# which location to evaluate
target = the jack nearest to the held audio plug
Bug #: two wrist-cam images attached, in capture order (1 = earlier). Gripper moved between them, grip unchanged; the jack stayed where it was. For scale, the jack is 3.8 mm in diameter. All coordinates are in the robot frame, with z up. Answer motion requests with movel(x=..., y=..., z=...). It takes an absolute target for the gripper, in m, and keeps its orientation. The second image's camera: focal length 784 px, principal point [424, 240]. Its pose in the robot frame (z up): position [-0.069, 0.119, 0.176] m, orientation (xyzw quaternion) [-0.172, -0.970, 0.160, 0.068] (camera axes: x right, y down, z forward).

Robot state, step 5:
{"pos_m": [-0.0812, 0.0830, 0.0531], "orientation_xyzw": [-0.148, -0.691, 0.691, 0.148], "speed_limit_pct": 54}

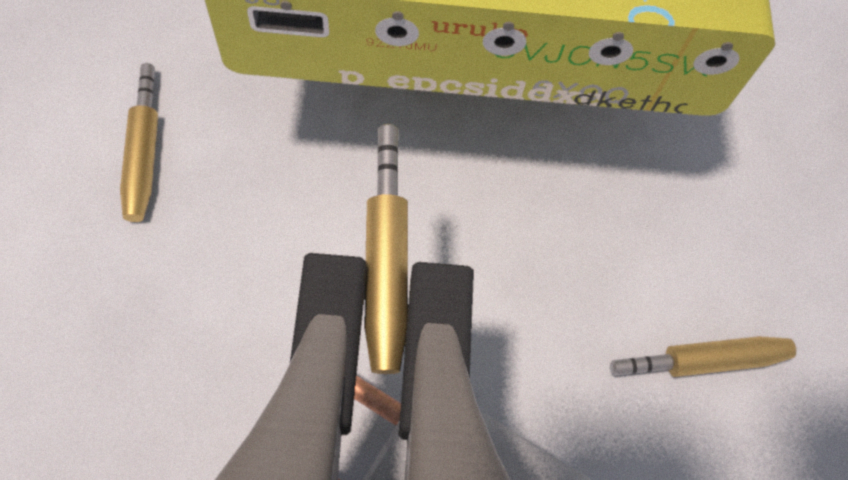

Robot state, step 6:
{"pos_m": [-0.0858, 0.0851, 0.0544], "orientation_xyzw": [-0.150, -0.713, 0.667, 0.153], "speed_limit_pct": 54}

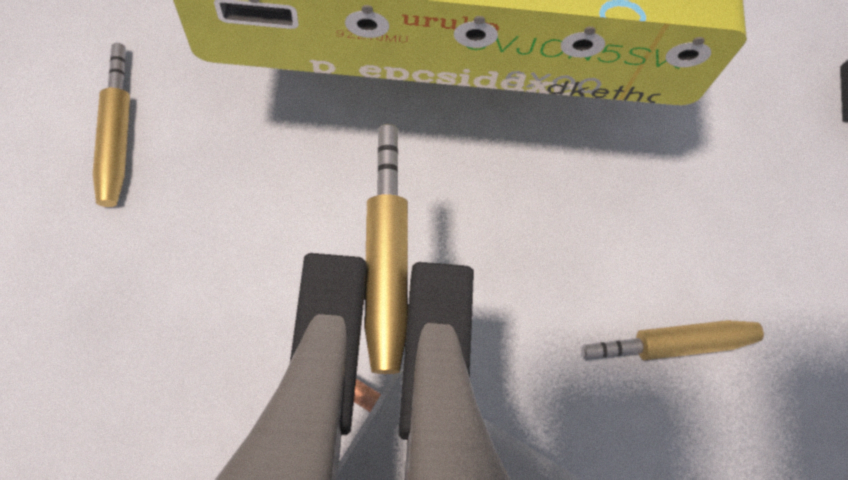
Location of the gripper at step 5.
[-0.0812, 0.0830, 0.0531]

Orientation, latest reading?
[-0.150, -0.713, 0.667, 0.153]

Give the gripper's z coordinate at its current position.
0.0544 m
